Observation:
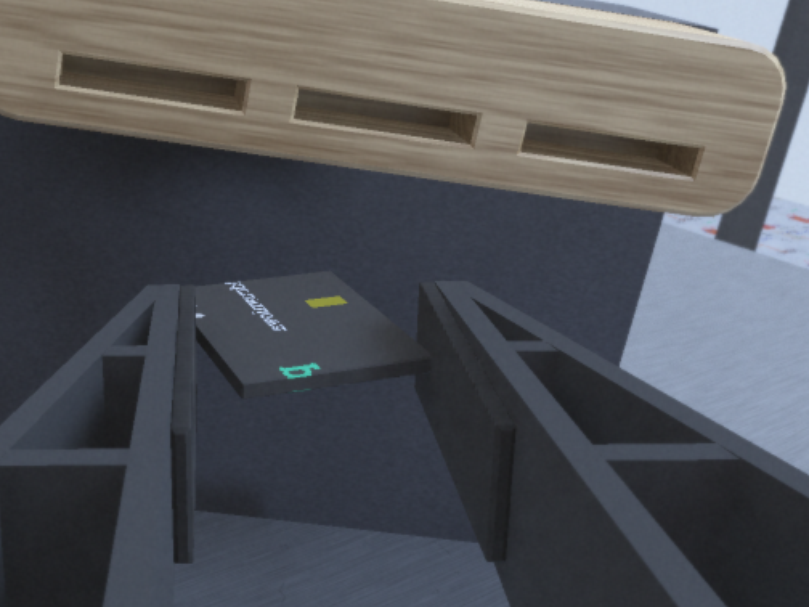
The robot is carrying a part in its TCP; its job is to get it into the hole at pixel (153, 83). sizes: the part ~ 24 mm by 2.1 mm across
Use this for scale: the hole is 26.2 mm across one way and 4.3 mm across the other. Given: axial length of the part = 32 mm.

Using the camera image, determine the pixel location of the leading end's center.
(249, 286)
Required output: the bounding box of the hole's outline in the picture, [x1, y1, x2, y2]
[58, 54, 247, 112]
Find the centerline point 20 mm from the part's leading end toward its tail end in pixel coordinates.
(302, 339)
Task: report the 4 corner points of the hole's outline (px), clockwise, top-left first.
(62, 54), (247, 81), (242, 112), (58, 85)
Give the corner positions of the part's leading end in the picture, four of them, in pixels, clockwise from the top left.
(167, 289), (329, 270), (329, 284), (167, 303)
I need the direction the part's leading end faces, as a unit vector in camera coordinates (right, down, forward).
[-0.27, -0.34, 0.90]
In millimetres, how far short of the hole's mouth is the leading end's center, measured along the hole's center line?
Hard to tell when looking along the axis: about 0 to 14 mm. A side view would help.
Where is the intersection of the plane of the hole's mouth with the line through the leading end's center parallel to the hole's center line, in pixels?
(242, 264)
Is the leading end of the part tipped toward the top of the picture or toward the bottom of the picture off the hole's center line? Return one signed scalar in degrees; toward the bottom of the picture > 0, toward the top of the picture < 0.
-1
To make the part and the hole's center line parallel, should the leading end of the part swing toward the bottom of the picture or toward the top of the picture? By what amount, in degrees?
1° down
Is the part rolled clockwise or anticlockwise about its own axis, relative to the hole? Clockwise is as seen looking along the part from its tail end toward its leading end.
Anticlockwise
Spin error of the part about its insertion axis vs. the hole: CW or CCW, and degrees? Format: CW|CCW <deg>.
CCW 10
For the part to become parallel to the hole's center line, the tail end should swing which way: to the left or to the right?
Left
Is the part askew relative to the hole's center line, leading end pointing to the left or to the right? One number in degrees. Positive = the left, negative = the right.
13
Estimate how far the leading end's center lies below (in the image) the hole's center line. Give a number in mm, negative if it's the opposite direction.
27
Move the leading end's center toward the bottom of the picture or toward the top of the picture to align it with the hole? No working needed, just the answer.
Up
